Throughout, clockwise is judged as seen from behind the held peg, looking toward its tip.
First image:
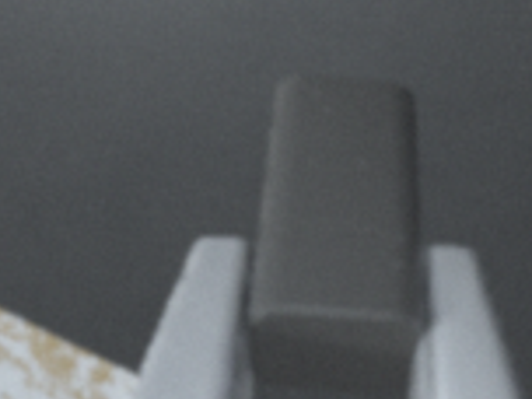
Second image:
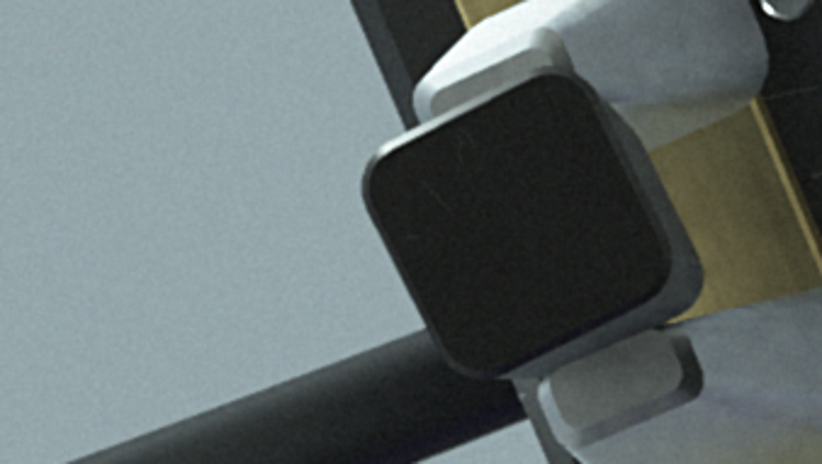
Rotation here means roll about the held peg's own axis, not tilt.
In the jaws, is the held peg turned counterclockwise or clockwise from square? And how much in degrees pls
4 deg clockwise
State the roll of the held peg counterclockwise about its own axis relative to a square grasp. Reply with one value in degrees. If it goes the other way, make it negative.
-4
